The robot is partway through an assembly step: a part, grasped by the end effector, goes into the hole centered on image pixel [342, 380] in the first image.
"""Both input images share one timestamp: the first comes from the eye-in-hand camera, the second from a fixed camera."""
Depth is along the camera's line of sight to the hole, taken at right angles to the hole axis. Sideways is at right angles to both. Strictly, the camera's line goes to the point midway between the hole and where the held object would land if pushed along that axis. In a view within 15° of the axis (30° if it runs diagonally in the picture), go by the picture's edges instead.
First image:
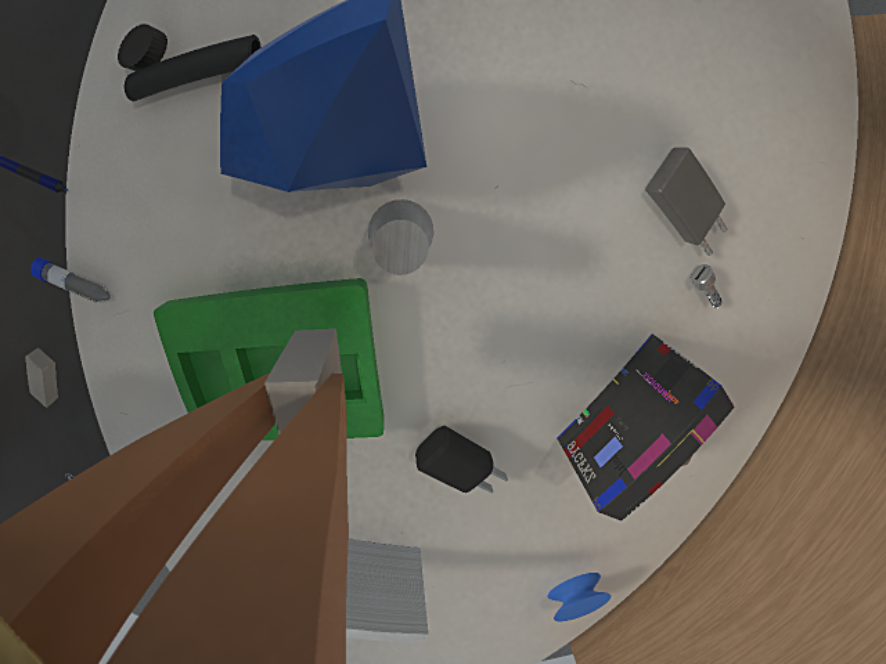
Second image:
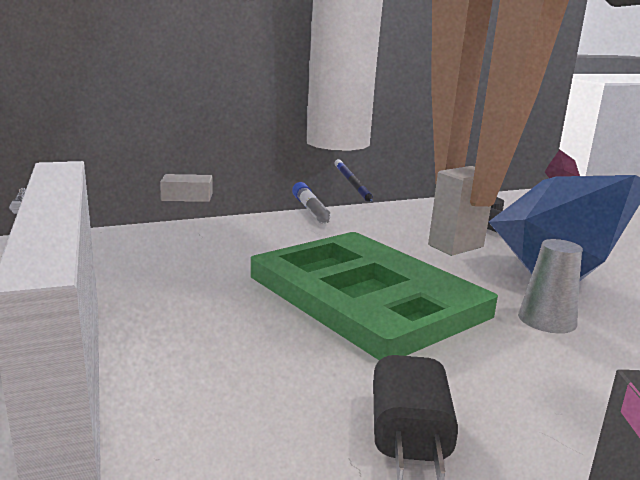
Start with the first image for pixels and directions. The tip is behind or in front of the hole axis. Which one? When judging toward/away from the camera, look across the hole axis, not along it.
in front

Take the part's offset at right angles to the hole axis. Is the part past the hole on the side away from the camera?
No

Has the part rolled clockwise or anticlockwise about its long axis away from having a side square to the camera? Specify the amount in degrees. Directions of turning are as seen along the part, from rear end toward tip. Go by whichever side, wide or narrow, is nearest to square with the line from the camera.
anticlockwise, 26.7°
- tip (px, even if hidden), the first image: [320, 357]
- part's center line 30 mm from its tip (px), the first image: [304, 401]
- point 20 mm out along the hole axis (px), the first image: [336, 404]
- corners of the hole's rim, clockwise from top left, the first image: [321, 359], [355, 356], [363, 400], [330, 402]
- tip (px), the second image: [455, 247]
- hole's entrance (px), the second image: [416, 305]
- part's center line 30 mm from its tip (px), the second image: [464, 189]
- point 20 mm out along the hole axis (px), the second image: [421, 268]
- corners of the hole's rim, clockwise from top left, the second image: [387, 305], [421, 293], [446, 306], [412, 319]
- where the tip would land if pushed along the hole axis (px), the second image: [449, 292]
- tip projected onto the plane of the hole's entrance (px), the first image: [331, 331]

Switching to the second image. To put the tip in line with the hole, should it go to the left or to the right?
left

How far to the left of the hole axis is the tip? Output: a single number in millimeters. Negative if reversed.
-15.1
